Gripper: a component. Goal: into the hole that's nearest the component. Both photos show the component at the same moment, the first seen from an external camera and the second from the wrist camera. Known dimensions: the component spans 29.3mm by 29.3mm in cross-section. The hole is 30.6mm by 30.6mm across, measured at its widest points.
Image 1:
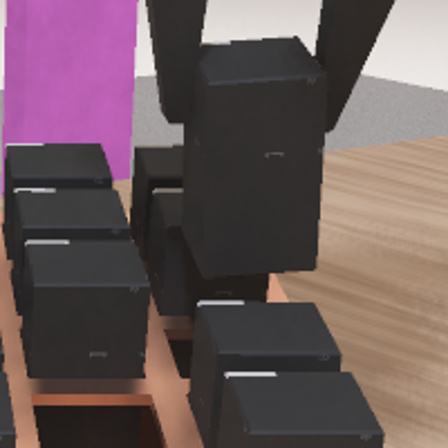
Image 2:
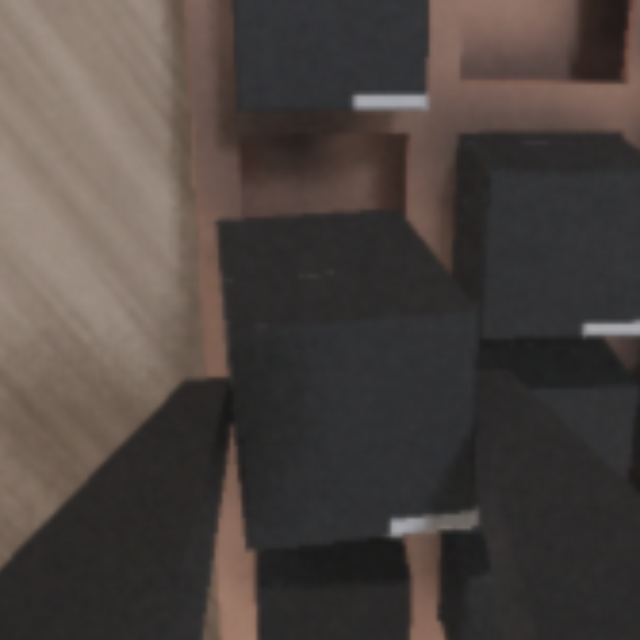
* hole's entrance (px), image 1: [228, 353]
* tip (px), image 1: [247, 251]
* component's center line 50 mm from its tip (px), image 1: [254, 65]
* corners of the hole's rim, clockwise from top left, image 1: [163, 328], [274, 329], [297, 378], [180, 378]
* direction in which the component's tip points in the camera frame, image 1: [0.04, 0.85, 0.53]
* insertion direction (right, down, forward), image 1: [-0.03, 0.87, 0.49]
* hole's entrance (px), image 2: [325, 215]
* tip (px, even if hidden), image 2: [311, 299]
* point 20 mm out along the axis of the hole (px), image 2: [331, 250]
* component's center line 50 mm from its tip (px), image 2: [357, 429]
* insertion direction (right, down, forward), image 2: [-0.09, -0.39, 0.91]
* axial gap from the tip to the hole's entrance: 26.3 mm
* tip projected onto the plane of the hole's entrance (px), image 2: [306, 247]
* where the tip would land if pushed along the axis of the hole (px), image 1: [237, 343]

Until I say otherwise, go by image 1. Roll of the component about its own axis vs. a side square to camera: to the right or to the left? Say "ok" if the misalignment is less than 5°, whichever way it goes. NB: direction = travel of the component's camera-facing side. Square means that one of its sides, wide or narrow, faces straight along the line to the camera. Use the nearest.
right

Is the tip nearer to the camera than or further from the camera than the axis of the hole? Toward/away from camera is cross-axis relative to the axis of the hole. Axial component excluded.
further

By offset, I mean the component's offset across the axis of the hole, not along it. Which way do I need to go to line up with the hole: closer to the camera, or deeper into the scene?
Closer to the camera.

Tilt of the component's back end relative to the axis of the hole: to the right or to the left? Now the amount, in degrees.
left, 3°

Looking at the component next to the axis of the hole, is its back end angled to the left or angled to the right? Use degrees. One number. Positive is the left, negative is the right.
3

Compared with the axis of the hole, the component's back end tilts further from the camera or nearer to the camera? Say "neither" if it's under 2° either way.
nearer

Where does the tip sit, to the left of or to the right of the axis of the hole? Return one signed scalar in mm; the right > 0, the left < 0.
2.1

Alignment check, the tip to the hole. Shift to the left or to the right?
left

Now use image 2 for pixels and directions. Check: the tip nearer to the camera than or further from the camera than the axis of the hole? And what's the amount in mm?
further, 5.7 mm

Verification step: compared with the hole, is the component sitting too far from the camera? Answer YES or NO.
YES
